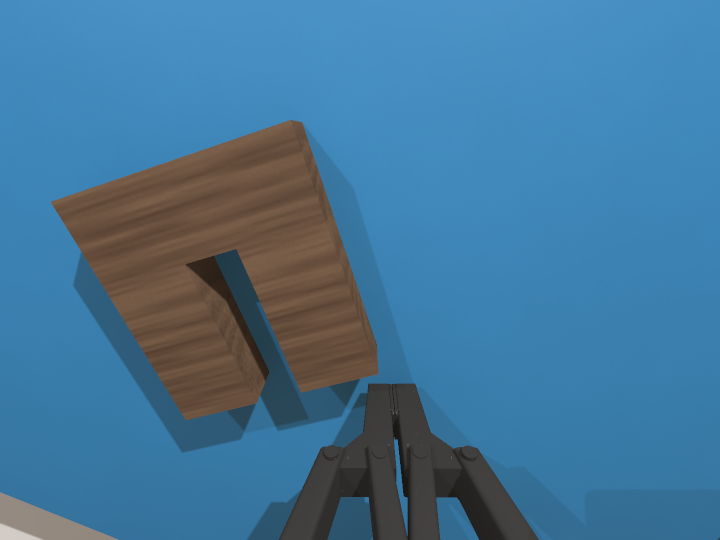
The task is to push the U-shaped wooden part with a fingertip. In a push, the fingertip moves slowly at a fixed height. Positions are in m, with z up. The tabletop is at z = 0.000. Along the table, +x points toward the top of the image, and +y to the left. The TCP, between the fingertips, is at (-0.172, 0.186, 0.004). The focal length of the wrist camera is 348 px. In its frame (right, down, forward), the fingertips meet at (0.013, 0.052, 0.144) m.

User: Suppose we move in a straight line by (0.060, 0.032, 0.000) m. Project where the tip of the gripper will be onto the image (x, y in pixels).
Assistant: (306, 258)

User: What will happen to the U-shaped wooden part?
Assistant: It slides, and turns counterclockwise by about 25° (seen from above).

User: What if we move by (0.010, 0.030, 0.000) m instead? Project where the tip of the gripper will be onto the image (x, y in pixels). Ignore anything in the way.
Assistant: (318, 375)

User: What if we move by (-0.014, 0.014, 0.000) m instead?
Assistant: (357, 421)
